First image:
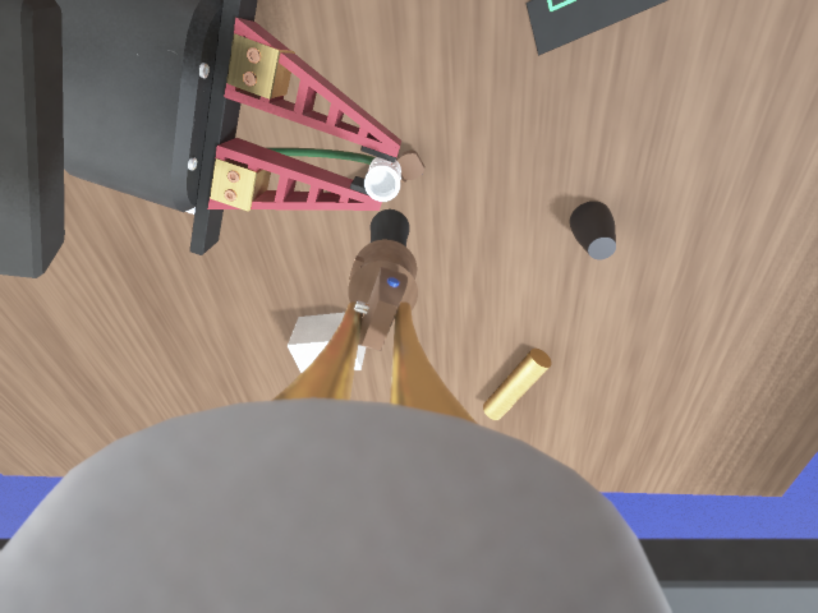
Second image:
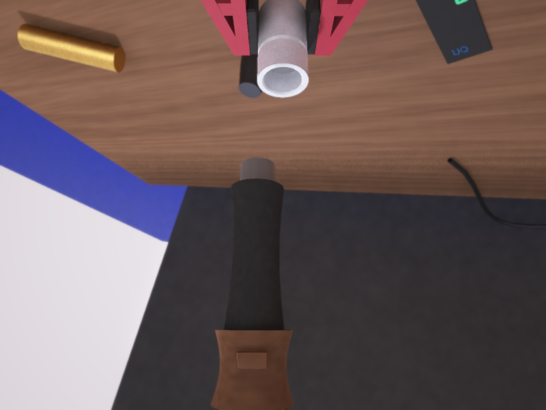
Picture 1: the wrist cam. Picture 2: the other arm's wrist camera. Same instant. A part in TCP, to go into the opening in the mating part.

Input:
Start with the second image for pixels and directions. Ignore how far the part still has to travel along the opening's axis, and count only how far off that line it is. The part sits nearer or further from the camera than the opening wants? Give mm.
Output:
Further, 6.5 mm.
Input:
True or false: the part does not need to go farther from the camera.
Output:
True
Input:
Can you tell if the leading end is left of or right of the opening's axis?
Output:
Left
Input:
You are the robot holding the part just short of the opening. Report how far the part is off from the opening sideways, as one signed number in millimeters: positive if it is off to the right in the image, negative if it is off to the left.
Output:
-6.5 mm
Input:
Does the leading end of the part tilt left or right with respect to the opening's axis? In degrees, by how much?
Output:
0°
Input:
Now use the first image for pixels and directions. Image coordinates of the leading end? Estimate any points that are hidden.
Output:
(390, 221)
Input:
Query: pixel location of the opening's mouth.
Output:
(382, 183)
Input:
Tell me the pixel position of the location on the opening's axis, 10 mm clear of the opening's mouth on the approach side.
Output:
(380, 190)
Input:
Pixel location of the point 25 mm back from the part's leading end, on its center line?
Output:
(387, 247)
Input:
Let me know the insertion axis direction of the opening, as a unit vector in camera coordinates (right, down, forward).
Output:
[0.00, -0.47, 0.88]
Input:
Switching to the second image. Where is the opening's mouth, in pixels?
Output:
(282, 81)
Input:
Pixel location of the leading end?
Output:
(258, 164)
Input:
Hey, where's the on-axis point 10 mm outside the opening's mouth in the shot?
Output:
(283, 113)
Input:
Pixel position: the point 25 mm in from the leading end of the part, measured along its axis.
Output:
(255, 258)
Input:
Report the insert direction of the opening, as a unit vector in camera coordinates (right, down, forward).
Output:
[0.00, -0.94, 0.33]
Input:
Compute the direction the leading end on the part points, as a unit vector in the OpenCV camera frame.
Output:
[0.00, -0.95, 0.32]
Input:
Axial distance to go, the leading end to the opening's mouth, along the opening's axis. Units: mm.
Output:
21.6 mm
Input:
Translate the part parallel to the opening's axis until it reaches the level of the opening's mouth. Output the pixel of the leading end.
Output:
(259, 96)
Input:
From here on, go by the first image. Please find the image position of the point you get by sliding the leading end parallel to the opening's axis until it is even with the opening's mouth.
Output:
(392, 204)
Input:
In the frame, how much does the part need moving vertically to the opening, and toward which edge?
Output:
8.3 mm, toward the top edge
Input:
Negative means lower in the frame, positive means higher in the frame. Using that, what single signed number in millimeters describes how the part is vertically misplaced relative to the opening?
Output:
-8.3 mm
